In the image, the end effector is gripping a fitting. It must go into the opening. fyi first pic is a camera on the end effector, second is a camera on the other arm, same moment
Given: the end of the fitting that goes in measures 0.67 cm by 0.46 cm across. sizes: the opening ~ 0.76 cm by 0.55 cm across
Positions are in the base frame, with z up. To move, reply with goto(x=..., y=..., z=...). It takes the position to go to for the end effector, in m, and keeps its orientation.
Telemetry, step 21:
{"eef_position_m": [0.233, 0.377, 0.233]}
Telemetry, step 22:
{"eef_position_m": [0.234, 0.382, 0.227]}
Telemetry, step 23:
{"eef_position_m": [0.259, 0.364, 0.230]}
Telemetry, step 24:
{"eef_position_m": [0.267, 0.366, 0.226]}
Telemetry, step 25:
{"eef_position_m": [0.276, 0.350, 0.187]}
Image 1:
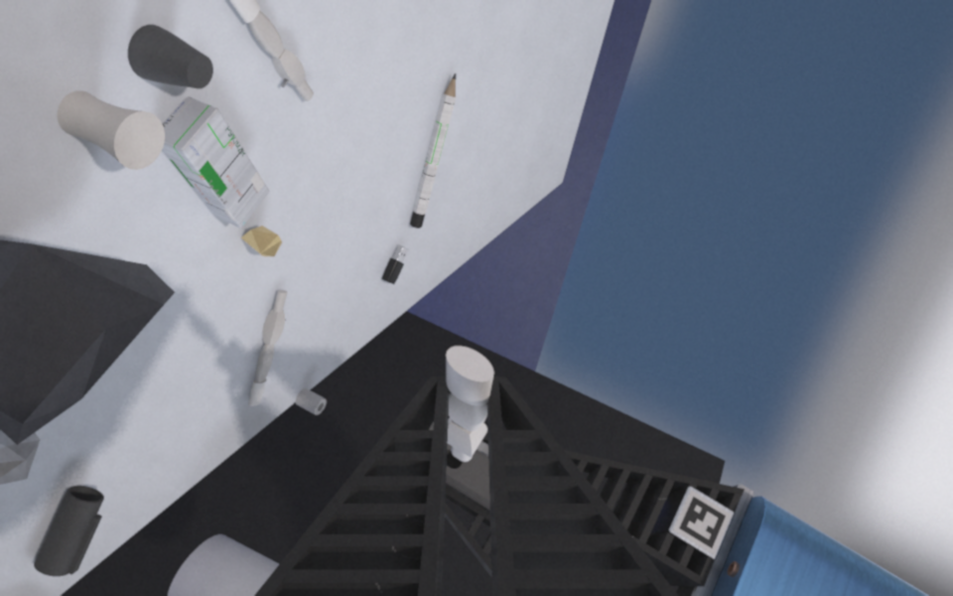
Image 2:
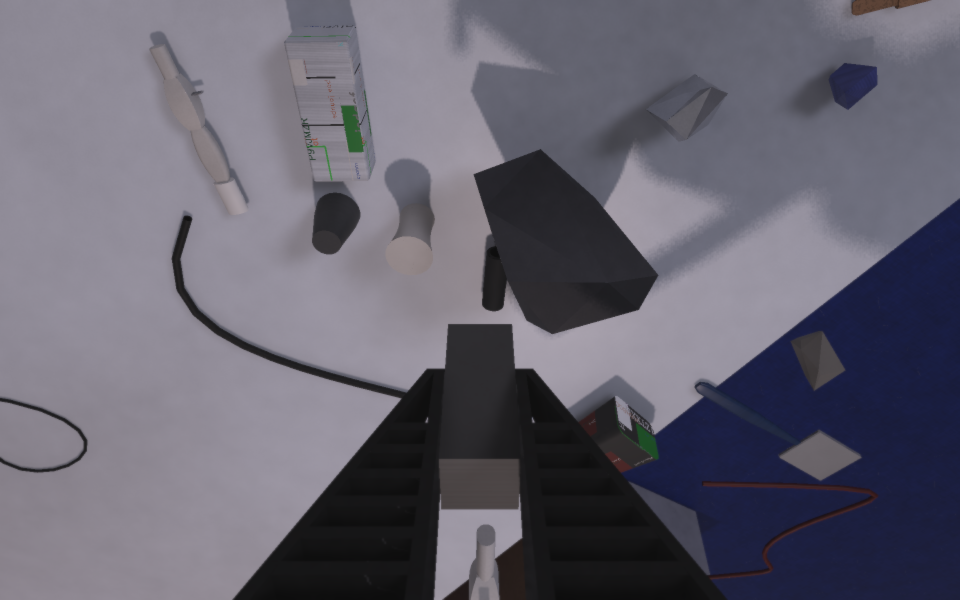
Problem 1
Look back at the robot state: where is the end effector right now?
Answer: [0.276, 0.350, 0.187]
